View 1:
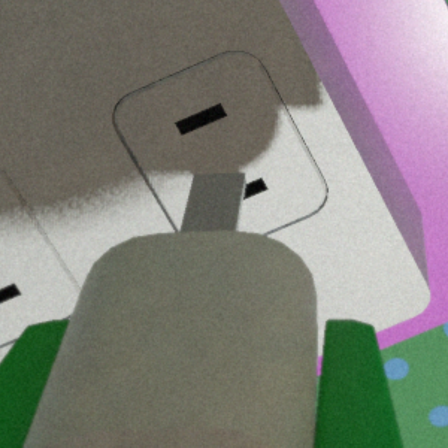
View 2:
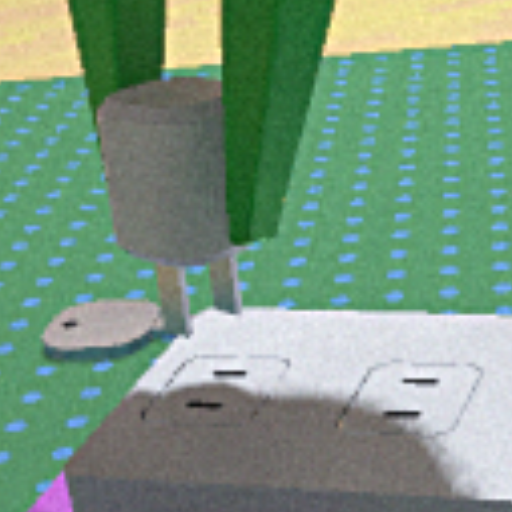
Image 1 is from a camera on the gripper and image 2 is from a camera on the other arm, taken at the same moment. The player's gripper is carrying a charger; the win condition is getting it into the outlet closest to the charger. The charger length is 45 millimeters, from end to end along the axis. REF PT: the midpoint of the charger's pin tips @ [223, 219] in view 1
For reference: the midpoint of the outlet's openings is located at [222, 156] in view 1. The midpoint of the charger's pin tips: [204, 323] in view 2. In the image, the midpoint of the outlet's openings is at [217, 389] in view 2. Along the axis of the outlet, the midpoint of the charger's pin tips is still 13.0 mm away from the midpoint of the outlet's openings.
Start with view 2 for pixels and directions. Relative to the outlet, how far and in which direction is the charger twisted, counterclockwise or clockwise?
It's twisted 24° clockwise.
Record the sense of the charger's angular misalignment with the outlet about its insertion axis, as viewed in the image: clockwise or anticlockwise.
clockwise
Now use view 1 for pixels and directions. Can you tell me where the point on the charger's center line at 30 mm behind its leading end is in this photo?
[184, 421]
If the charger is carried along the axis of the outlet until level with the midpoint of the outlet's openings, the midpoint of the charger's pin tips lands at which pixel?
[235, 163]
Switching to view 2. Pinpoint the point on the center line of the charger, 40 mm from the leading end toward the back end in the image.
[177, 116]
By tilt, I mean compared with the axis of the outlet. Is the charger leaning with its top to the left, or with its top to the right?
Top to the right
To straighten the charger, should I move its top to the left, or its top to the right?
Top to the left
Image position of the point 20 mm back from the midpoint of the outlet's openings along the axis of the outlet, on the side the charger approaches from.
[200, 294]
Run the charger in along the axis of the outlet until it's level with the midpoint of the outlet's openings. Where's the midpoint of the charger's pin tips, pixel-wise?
[214, 384]
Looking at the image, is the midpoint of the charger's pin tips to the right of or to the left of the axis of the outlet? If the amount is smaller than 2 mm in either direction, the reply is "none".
none
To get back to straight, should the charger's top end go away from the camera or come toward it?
Toward
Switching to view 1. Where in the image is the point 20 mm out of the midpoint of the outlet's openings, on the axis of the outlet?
[199, 246]
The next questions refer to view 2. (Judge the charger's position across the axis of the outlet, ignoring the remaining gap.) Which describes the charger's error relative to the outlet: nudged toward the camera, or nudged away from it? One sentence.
It's nudged away from the camera.
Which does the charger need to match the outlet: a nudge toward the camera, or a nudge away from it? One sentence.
It needs a nudge toward the camera.
